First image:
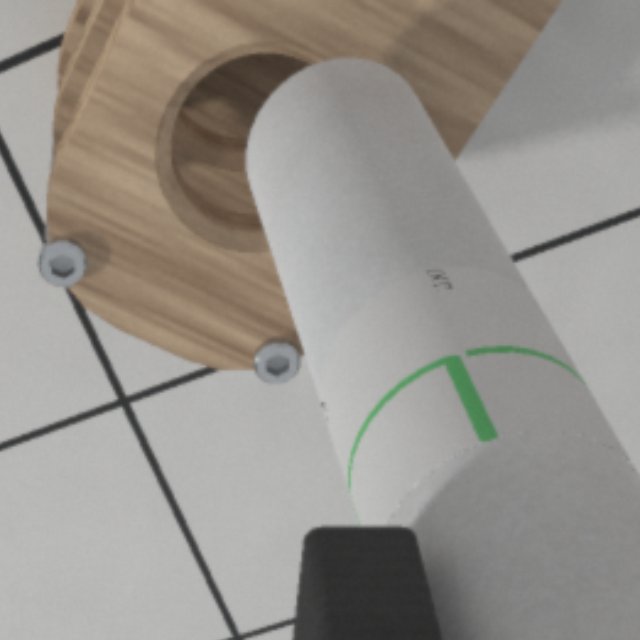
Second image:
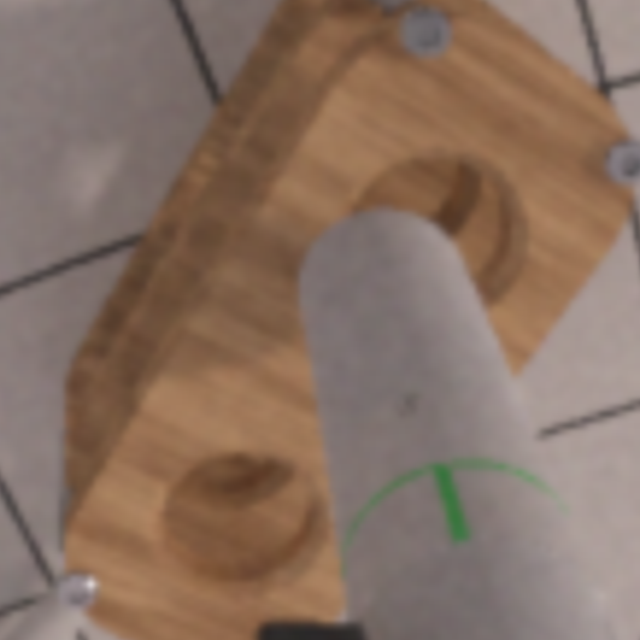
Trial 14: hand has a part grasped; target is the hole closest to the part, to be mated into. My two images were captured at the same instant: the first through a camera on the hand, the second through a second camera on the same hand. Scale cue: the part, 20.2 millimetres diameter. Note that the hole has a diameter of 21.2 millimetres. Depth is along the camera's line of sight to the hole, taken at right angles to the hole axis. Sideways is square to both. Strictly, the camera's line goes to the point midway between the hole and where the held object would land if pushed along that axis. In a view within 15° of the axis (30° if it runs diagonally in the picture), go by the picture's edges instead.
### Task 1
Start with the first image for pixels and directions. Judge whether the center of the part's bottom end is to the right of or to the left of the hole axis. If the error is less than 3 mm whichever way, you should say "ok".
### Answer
Right
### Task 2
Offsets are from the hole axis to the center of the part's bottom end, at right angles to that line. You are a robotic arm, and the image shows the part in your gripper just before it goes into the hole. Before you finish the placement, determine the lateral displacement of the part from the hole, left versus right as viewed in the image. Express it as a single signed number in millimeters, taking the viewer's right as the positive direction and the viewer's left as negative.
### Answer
+8.1 mm
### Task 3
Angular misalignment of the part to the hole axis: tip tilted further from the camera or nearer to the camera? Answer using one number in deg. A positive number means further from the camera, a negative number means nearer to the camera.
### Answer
-2
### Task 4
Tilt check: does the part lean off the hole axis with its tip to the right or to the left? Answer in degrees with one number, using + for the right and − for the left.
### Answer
-4
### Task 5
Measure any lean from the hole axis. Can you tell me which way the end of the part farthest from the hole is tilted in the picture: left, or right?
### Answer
Right
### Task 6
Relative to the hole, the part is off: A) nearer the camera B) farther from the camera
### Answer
A
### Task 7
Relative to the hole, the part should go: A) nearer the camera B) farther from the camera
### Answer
B
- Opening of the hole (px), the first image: [261, 152]
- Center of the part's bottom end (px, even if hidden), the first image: [334, 148]
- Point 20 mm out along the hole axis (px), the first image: [275, 228]
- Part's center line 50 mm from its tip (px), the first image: [439, 384]
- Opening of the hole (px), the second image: [432, 241]
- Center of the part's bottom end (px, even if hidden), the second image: [381, 284]
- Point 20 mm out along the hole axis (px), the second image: [470, 306]
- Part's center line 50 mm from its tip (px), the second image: [442, 495]
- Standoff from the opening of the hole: 7.0 mm
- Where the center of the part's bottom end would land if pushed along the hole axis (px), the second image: [371, 263]
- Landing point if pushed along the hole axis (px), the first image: [327, 123]
